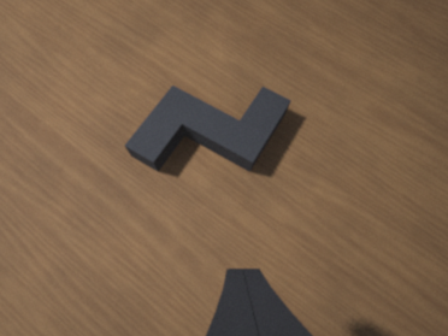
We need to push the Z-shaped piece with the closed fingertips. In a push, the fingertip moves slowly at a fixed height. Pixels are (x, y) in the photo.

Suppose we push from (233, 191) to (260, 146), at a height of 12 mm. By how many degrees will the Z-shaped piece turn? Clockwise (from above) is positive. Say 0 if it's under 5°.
-16
